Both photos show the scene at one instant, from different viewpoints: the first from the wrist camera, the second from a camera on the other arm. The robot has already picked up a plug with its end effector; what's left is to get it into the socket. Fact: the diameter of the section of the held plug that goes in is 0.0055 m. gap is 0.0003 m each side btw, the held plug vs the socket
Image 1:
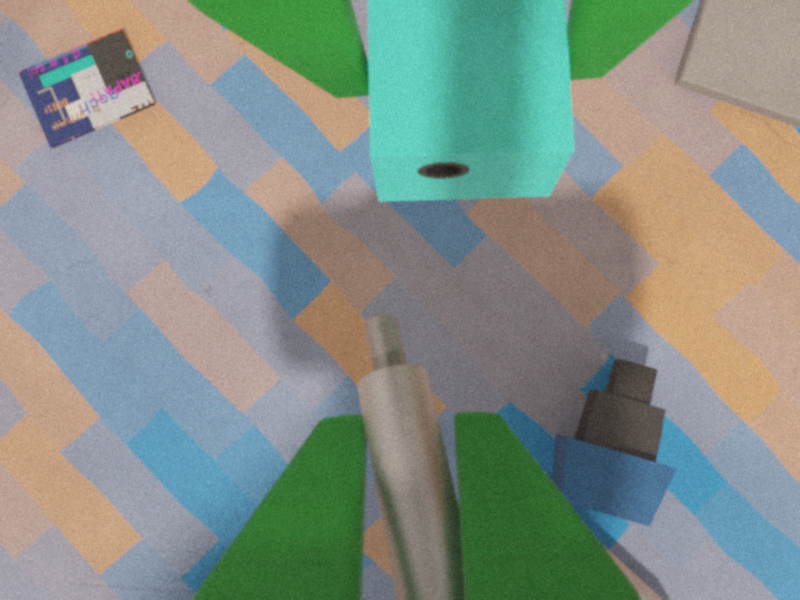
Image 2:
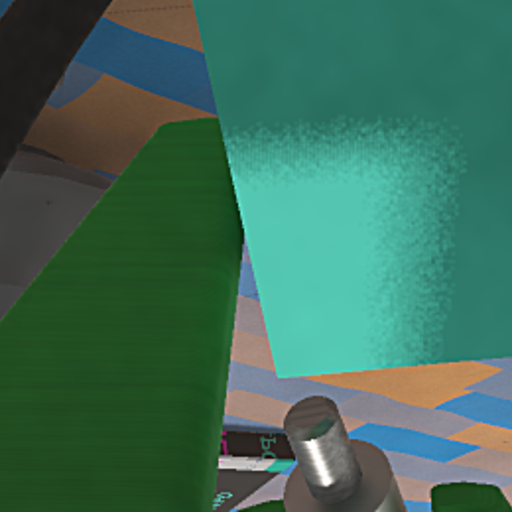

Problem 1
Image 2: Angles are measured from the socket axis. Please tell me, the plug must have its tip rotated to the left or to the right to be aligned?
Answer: To the right.

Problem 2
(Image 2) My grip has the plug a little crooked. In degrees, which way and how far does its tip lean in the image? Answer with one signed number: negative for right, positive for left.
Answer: 9.0°

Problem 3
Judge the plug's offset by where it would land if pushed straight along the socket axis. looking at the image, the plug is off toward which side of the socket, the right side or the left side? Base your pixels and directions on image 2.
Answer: the left side

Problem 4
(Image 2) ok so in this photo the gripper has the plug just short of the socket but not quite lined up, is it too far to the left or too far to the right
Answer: too far to the left

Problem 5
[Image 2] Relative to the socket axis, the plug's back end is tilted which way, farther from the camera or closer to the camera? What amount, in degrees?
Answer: 18.6 degrees closer

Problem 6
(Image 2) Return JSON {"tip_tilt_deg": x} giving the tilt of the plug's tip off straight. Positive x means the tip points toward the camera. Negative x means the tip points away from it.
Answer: {"tip_tilt_deg": -18.6}
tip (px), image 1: (380, 317)
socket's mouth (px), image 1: (443, 170)
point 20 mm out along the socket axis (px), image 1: (447, 288)
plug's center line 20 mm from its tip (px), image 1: (404, 434)
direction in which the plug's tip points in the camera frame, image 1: [-0.19, -0.87, 0.45]
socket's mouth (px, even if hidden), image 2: (413, 280)
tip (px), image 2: (308, 412)
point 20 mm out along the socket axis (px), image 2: (420, 380)
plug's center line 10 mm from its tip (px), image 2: (335, 478)
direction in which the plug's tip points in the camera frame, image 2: [-0.20, -0.83, -0.53]
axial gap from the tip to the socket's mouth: 24.6 mm
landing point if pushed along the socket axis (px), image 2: (284, 292)
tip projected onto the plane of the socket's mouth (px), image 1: (377, 172)
